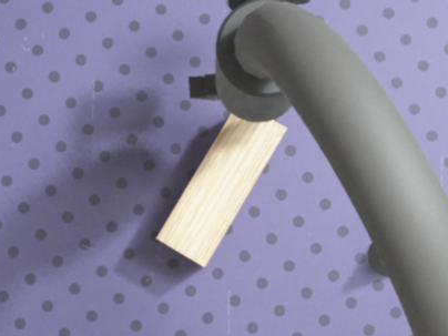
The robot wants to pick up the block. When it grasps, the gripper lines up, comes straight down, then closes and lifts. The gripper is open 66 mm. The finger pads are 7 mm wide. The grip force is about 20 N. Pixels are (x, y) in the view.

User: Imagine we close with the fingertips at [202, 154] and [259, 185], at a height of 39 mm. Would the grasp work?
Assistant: Yes.
